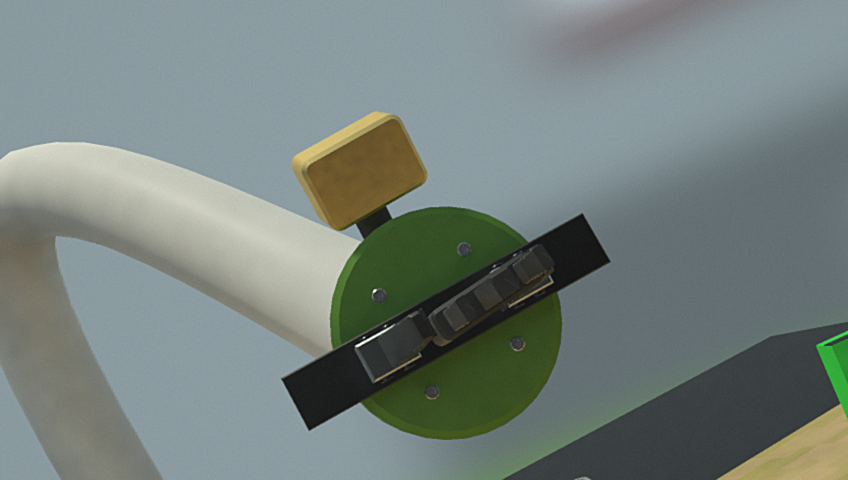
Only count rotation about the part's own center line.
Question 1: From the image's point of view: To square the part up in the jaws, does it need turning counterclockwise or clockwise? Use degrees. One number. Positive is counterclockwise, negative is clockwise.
-5
